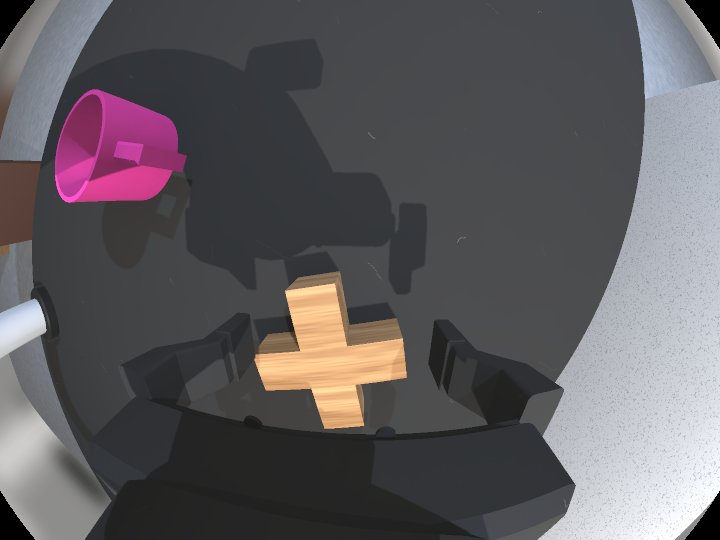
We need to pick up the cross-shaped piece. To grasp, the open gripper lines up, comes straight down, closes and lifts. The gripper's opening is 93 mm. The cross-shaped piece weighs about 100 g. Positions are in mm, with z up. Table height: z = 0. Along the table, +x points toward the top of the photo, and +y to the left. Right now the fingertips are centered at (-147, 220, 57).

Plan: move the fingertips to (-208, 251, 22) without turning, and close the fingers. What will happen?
It's held firmly, and lifts cleanly.

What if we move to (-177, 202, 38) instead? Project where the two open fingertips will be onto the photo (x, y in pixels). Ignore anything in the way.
(297, 366) and (445, 368)
